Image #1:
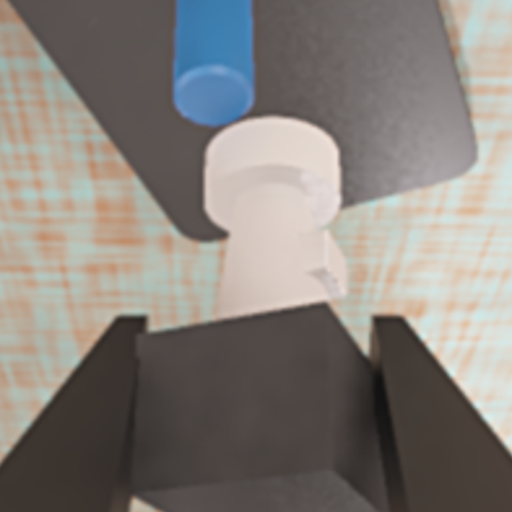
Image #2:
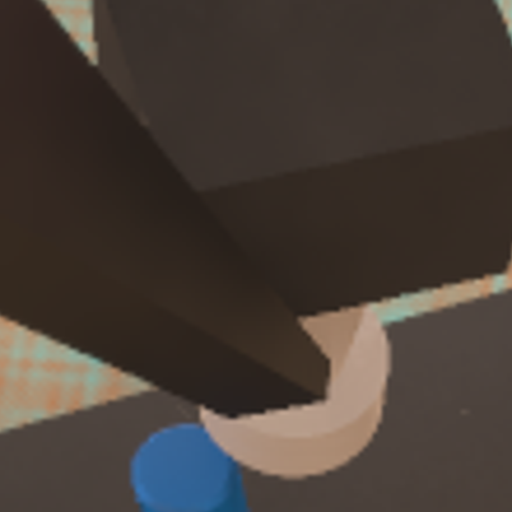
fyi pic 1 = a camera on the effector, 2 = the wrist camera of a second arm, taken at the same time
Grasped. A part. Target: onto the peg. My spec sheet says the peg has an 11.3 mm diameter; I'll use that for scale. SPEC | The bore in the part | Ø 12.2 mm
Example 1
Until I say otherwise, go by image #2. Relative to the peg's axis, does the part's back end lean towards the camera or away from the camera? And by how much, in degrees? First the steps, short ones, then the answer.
Leading end at [290, 395]
50 mm back along its center line: [312, 67]
If it were straight, that would be at [236, 49]
The difference has a component of 27.4 px towards the camera
At about 9.77 px/mm, that's 27.4 / 9.77 = 2.8 mm
Its back end leans asin(2.8 / 50) = 3° that way, so its leading end points away from the camera
Answer: Towards, 3 degrees
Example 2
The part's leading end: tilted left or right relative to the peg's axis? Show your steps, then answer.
Leading end at [290, 395]
50 mm back along its center line: [312, 67]
If it were straight, that would be at [236, 49]
The difference has a component of 70.7 px right
At about 12.34 px/mm, that's 70.7 / 12.34 = 5.7 mm
Its back end leans asin(5.7 / 50) = 7° that way, so its leading end points left
Answer: Left
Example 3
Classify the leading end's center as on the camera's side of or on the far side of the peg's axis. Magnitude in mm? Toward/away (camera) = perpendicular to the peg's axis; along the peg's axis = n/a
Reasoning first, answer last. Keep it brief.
Image #2: leading end at [290, 395], peg at [184, 466]
Image #1: leading end at [272, 158], peg at [213, 100]
Let g be the gap along the axis, d the offset away from image #2's camera, and s the offset to the right in image #2
s ≈ 12.4 mm
In image #2 it looks 4.5 mm out along the axis: 0.53 g + 0.84 d - 0.05 s = 4.5
In image #1 it looks 8.3 mm out along the axis: 0.69 g - 0.22 d + 0.69 s = 8.3
Solving: g = 1.3 mm, d = 5.3 mm
Answer: Far side, 5.3 mm
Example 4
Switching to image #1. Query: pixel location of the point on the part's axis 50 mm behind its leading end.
[274, 482]
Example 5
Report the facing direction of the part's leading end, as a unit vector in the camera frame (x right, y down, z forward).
[0.00, -0.89, 0.46]
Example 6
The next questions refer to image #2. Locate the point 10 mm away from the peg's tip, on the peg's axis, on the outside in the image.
[170, 413]
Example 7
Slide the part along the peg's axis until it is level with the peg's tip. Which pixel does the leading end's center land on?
[291, 402]
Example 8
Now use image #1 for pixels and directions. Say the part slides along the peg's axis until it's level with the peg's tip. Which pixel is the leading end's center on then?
[271, 151]
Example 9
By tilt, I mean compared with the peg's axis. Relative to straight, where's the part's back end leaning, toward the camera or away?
It's leaning away from the camera.
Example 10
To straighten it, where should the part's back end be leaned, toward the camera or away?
It should be leaned toward the camera.
